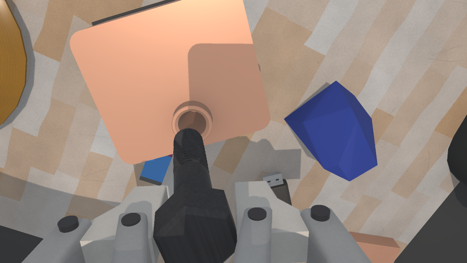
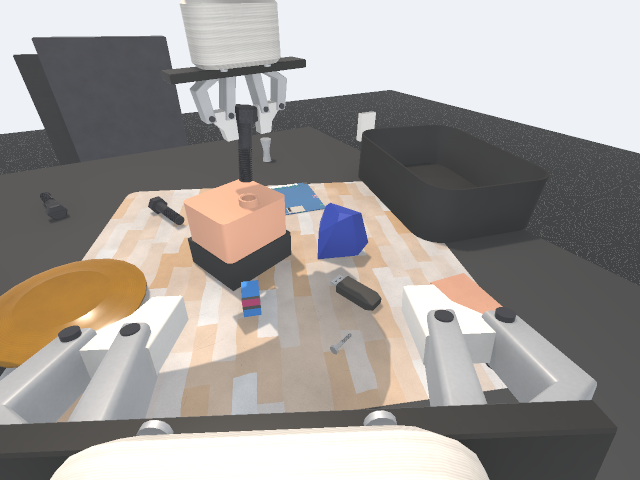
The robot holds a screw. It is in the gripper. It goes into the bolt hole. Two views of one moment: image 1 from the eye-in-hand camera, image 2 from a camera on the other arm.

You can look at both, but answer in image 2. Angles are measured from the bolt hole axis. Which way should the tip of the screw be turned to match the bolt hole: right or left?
Right
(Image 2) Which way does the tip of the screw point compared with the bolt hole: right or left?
Left
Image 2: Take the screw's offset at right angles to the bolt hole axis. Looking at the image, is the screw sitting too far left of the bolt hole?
Yes
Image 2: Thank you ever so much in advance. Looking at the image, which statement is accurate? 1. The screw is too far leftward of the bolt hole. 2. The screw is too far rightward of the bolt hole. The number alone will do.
1
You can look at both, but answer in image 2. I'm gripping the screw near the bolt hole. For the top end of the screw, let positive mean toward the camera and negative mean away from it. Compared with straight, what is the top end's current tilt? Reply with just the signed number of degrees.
-3
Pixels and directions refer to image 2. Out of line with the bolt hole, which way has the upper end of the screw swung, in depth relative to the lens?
Away from the lens
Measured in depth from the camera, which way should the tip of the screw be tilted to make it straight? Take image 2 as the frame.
Away from the camera
